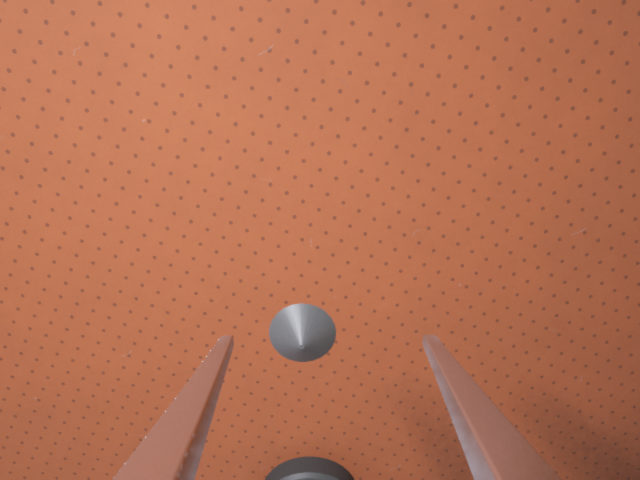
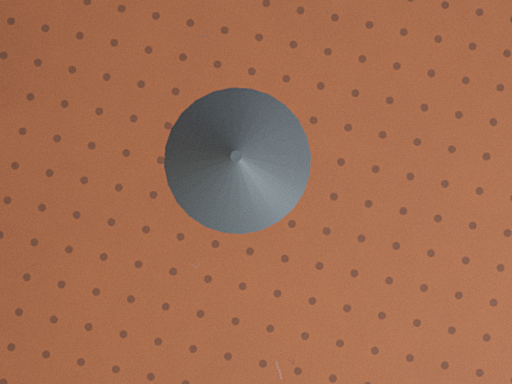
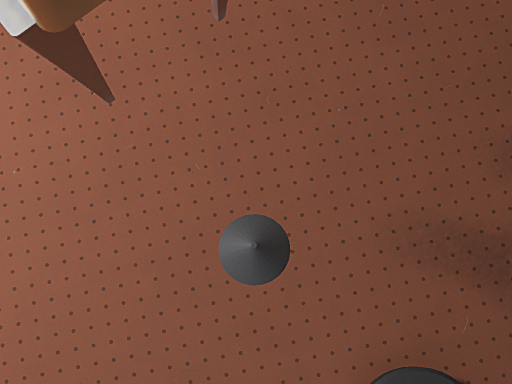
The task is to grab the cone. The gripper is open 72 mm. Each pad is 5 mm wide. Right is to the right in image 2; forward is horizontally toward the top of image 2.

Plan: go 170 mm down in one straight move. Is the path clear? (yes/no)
no
